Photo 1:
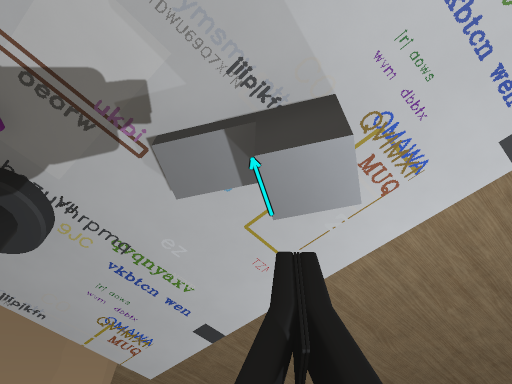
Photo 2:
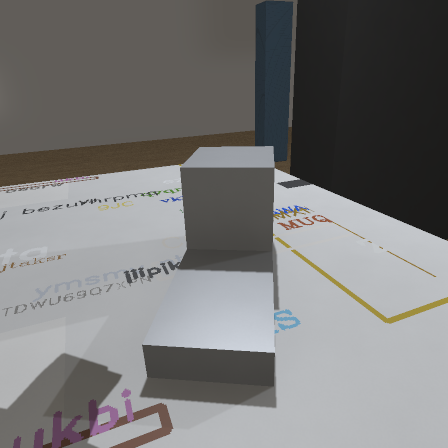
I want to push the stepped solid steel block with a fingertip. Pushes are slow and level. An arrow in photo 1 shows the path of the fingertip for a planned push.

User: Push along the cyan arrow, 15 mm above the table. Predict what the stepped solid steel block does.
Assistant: It slides, and turns clockwise by about 20° (seen from above).

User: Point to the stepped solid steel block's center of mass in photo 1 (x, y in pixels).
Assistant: [279, 155]
